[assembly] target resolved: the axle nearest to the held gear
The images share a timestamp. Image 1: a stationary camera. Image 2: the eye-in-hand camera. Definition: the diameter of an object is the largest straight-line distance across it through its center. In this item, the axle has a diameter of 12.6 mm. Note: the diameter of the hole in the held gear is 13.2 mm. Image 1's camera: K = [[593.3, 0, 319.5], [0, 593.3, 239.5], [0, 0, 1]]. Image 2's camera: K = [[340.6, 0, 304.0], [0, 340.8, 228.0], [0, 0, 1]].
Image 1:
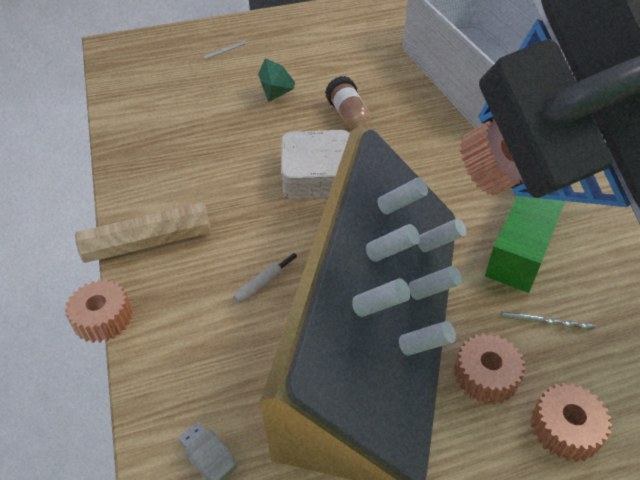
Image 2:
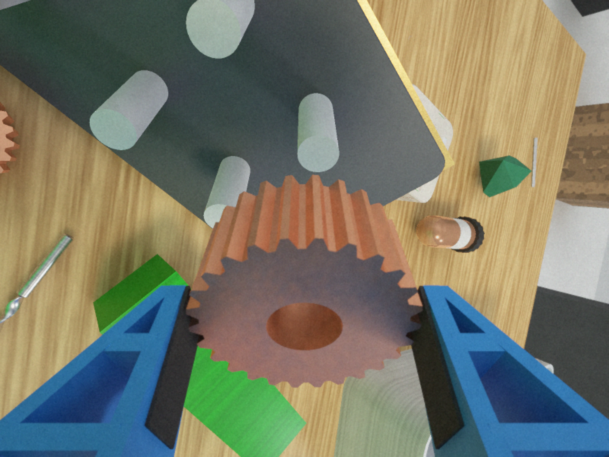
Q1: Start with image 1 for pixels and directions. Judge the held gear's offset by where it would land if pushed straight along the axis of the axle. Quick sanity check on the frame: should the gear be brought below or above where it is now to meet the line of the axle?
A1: Above
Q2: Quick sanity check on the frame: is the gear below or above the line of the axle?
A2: Below
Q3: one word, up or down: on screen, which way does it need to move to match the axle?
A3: up
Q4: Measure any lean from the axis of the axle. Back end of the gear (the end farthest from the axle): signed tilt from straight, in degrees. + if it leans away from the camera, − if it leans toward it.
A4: -6°
